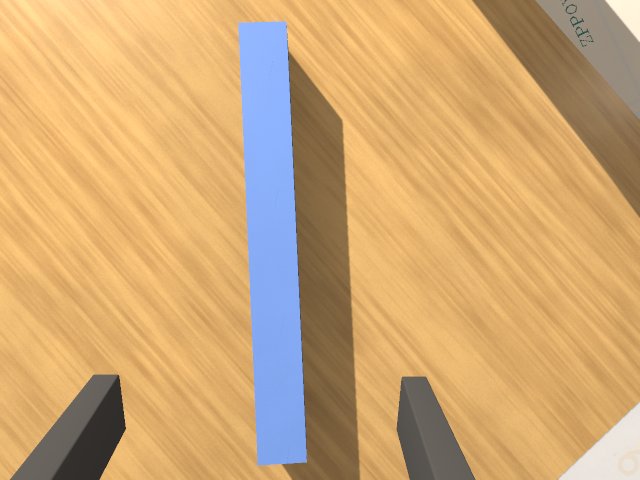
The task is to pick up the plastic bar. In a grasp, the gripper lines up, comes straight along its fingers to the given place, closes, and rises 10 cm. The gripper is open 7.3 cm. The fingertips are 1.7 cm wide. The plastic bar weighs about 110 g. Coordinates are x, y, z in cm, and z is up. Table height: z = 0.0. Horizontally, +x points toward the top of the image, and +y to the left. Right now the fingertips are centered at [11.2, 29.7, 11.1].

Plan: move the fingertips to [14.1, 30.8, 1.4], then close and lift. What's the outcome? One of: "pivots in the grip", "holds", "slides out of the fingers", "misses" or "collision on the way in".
holds
